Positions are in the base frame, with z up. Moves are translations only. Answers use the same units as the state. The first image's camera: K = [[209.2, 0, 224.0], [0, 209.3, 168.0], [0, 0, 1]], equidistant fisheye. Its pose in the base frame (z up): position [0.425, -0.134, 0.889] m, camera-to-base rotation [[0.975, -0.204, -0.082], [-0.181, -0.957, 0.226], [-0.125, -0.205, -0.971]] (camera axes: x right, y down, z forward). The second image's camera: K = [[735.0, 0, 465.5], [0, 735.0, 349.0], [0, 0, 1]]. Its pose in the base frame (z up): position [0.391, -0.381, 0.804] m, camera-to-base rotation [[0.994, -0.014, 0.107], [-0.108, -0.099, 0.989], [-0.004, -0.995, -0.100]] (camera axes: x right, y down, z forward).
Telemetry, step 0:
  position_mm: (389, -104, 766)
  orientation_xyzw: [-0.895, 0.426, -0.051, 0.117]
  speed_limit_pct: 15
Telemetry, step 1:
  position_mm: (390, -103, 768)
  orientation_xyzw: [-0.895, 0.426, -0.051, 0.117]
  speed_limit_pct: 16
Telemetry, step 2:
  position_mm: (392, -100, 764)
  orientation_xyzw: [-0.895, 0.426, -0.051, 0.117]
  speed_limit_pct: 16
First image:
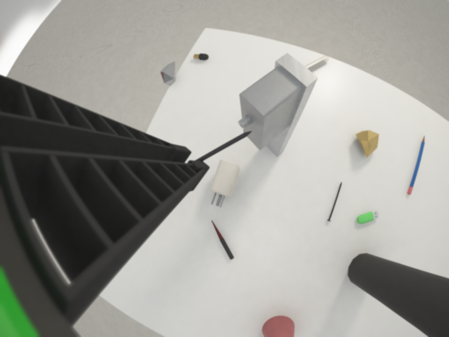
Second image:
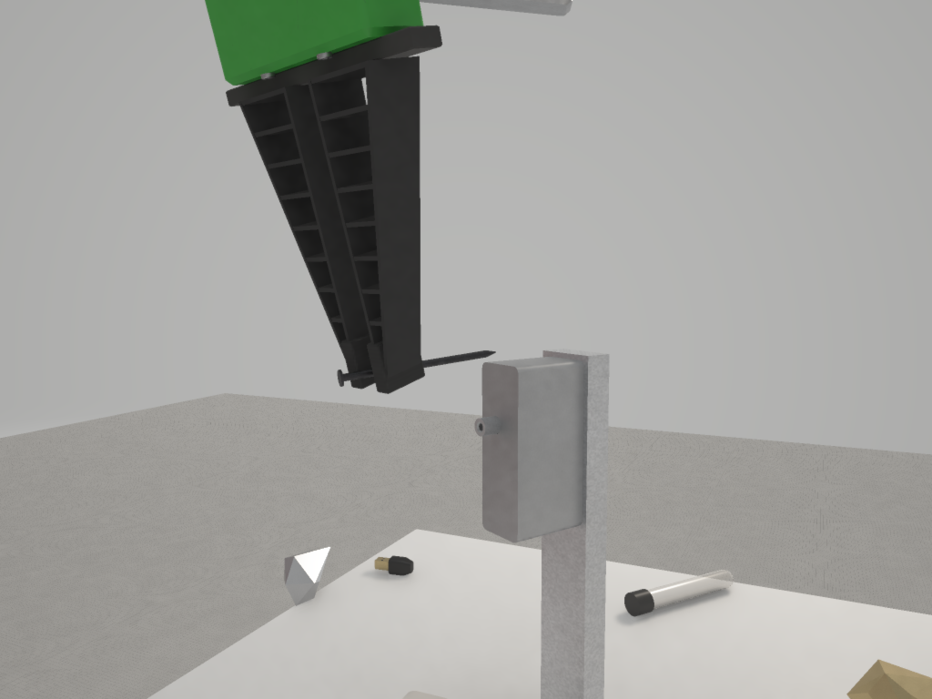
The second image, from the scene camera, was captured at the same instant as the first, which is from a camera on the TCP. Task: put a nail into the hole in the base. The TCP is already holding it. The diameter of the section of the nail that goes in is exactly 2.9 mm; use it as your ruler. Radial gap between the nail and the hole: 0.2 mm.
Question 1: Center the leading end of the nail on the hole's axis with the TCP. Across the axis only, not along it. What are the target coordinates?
(382, -83, 729)

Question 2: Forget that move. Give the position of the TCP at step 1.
(390, -103, 768)
